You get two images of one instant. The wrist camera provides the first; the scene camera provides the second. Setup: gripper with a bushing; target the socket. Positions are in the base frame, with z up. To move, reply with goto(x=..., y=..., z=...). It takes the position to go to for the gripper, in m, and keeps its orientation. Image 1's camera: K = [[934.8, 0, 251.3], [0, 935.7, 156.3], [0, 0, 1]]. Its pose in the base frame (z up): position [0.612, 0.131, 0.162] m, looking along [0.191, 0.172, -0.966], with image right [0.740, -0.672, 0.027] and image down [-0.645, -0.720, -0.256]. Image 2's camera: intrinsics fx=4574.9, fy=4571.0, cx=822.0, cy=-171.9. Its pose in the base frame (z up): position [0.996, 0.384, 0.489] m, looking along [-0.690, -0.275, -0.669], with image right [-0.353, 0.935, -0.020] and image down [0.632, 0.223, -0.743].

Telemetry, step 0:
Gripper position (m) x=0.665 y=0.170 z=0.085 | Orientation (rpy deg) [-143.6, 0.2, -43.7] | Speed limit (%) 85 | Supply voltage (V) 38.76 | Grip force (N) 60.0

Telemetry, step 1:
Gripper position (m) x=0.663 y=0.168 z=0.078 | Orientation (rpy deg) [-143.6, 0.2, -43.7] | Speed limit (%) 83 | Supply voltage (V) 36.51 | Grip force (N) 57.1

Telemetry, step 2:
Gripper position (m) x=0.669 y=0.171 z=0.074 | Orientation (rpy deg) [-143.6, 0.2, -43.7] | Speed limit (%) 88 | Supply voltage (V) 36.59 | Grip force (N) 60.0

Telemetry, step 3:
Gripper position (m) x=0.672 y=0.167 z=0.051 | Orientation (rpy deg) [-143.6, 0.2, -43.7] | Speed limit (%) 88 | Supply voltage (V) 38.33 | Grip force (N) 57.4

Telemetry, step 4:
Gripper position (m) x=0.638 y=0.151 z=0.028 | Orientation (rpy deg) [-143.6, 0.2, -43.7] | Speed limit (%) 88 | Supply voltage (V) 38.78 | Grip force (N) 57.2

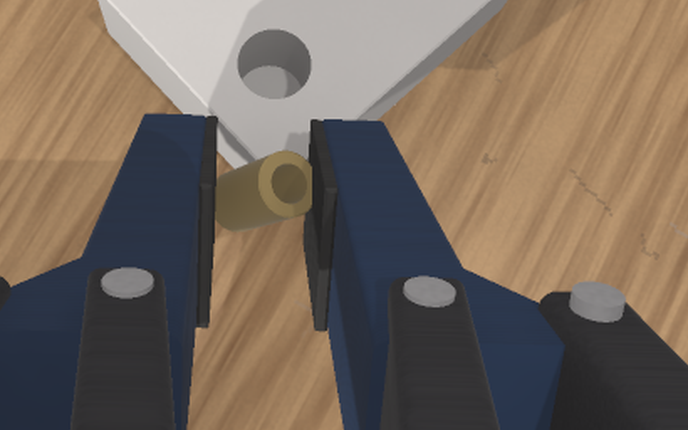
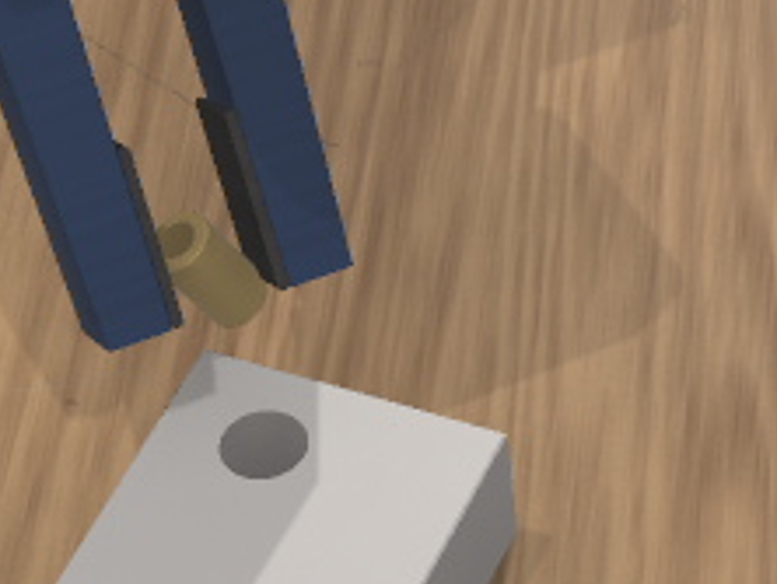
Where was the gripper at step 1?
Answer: x=0.663 y=0.168 z=0.078
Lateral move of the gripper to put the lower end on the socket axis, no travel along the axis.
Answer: goto(x=0.658, y=0.164, z=0.028)
